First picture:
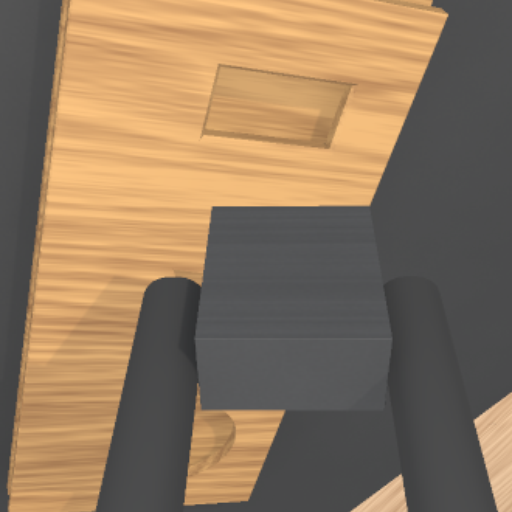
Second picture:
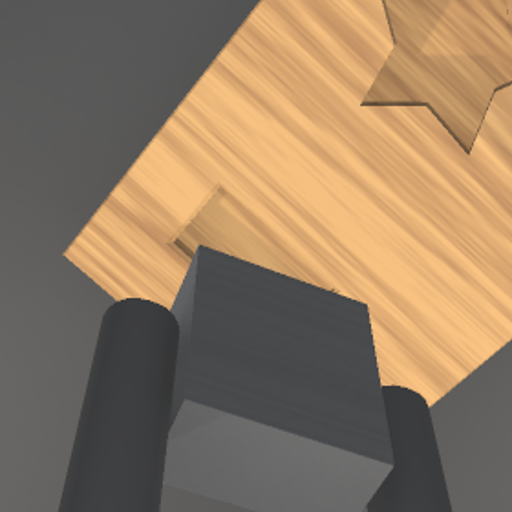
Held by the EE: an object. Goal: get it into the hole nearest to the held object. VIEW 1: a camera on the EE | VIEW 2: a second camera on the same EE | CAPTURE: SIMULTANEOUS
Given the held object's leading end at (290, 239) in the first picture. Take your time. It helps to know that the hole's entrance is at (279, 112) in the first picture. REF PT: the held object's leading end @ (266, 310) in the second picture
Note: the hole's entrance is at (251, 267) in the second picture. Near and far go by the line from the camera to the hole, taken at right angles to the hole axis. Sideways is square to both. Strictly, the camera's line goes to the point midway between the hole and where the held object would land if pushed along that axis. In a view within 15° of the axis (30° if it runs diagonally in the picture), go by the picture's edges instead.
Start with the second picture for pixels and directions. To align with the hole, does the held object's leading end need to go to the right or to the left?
left

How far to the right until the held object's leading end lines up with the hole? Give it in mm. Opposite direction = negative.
-5.9

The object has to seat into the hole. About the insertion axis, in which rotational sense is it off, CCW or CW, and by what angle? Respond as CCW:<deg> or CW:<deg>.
CCW:16

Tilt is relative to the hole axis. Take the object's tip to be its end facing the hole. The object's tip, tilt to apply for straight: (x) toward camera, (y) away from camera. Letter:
y

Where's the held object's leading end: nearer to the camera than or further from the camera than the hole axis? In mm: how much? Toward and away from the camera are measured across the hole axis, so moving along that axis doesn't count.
8.9 mm nearer

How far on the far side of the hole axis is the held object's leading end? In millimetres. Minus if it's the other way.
-8.9
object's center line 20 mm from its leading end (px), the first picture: (291, 308)
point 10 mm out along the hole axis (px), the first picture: (293, 137)
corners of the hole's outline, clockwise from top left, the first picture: (221, 68), (353, 87), (330, 151), (204, 137)
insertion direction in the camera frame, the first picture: [-0.26, -0.65, 0.72]
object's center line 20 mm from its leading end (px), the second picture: (267, 391)
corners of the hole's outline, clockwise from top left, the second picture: (219, 188), (334, 291), (282, 341), (171, 243)
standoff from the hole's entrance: 30.4 mm
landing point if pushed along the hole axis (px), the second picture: (302, 245)
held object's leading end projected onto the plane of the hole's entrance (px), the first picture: (248, 152)

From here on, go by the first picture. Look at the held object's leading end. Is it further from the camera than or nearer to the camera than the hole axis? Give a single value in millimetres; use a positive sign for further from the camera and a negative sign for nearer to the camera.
5.0

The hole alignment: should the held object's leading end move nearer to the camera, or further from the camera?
nearer
